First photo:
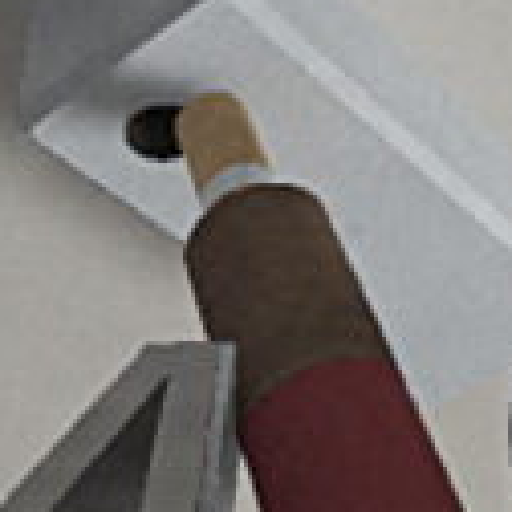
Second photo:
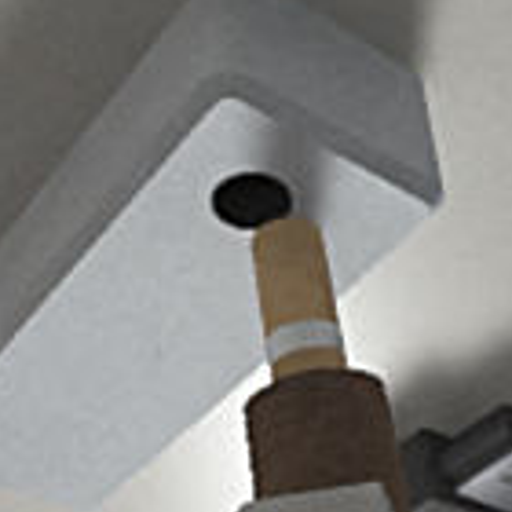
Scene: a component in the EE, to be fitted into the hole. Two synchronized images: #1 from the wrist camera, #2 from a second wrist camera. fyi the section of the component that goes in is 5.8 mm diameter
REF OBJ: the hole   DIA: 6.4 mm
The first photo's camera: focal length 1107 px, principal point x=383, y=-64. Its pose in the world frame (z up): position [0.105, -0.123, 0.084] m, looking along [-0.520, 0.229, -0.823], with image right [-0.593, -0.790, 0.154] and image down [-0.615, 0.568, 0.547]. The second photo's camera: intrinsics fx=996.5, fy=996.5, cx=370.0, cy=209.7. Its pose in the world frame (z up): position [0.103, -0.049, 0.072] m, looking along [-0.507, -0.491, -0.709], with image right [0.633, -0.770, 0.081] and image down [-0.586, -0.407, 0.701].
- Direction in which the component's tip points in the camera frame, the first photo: [-0.35, -0.46, 0.81]
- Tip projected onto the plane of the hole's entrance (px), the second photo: x=286, y=230
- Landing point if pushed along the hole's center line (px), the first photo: x=210, y=113
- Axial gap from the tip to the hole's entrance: 0.7 mm
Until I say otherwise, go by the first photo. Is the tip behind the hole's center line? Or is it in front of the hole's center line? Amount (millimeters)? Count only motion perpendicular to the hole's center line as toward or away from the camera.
1.9 mm in front
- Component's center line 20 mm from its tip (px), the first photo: x=280, y=302
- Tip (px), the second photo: x=286, y=237
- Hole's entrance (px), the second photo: x=251, y=202
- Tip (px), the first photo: x=211, y=119
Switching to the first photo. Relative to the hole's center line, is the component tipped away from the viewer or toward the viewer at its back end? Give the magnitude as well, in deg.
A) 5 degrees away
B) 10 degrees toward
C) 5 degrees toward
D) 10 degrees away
C
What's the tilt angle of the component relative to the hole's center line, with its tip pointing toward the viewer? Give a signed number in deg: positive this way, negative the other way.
-5
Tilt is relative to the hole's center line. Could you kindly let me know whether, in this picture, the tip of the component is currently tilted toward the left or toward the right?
The tip is tilted toward the left.
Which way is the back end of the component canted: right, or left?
It's canted right.
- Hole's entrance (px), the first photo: x=163, y=133
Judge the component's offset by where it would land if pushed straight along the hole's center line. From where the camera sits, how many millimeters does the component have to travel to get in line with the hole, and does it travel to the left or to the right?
3.7 mm, to the left
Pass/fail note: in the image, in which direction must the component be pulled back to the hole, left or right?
Left
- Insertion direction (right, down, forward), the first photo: [-0.15, -0.55, 0.82]
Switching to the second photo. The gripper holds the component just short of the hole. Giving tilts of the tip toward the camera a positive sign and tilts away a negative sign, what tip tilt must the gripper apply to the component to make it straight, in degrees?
-10°
